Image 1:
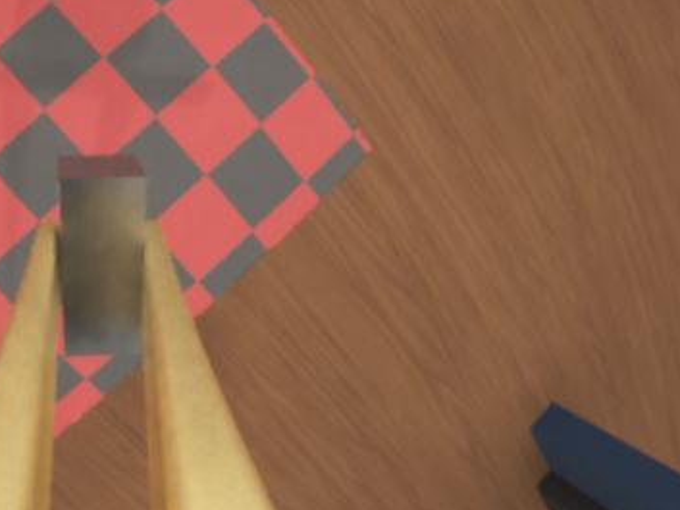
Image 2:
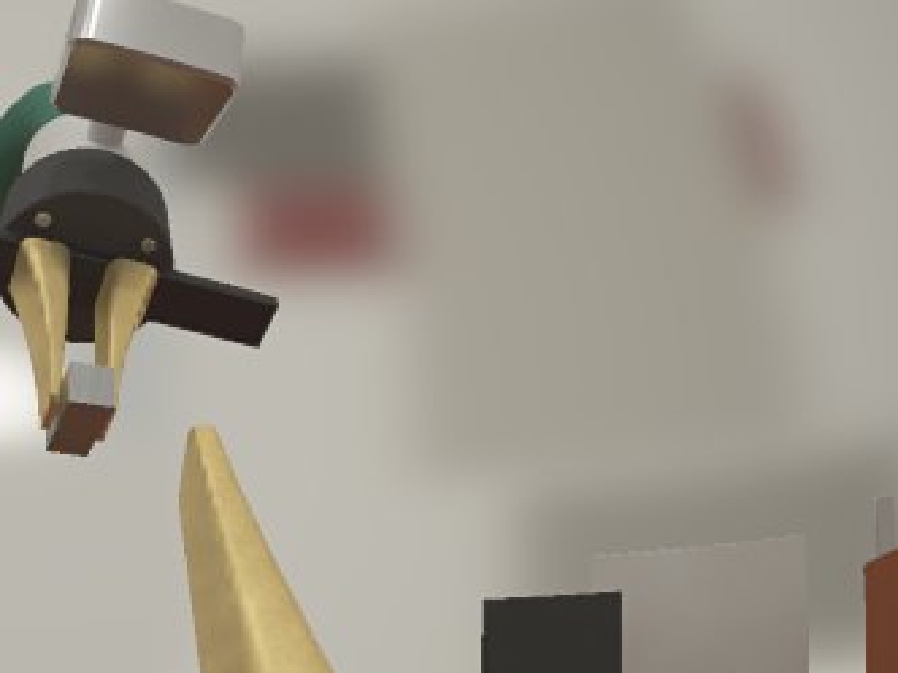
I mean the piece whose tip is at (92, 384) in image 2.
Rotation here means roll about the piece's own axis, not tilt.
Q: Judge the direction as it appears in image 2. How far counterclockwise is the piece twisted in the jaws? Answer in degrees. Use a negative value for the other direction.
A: 5
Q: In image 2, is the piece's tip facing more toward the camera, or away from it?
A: toward
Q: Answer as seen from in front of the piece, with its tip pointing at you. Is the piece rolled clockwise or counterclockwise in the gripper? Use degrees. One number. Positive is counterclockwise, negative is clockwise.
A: 5
